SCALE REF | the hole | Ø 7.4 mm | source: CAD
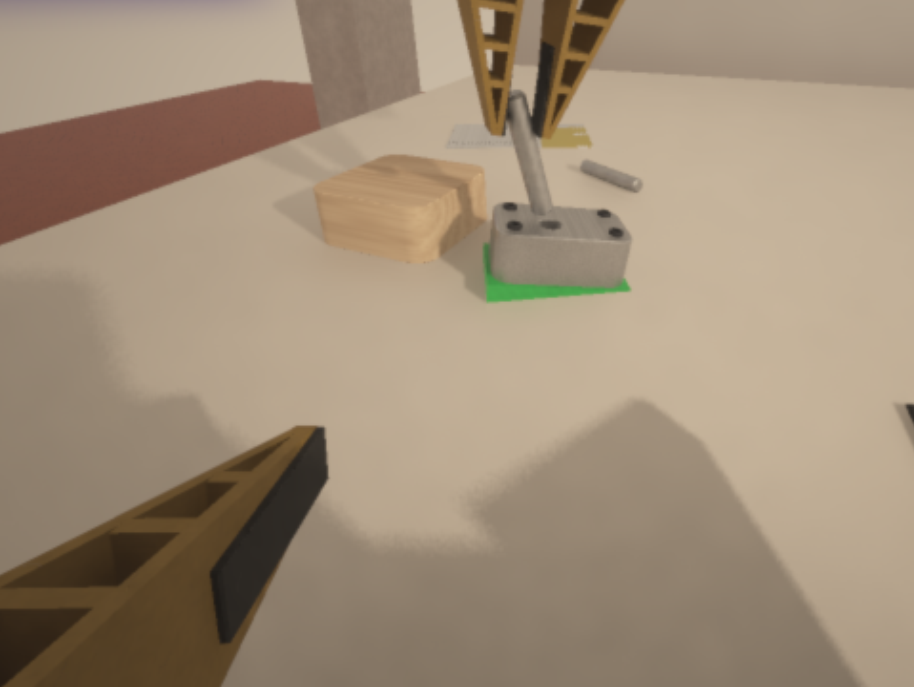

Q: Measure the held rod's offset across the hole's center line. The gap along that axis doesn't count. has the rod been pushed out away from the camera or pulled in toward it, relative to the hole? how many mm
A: pushed out away from the camera, 3.9 mm
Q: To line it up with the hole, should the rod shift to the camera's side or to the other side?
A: the camera's side
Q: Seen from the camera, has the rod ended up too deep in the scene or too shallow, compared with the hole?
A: Too deep
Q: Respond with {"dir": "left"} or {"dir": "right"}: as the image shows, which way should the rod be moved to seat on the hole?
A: {"dir": "right"}
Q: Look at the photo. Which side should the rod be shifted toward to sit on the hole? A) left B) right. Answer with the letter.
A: B
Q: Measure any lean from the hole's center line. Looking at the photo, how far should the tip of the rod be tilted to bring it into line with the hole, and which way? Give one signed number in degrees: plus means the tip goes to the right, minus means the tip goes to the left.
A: -19.8°
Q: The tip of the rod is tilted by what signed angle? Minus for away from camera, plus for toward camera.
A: -9.7°
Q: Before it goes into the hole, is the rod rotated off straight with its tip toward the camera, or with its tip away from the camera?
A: It's rotated with its tip away from the camera.
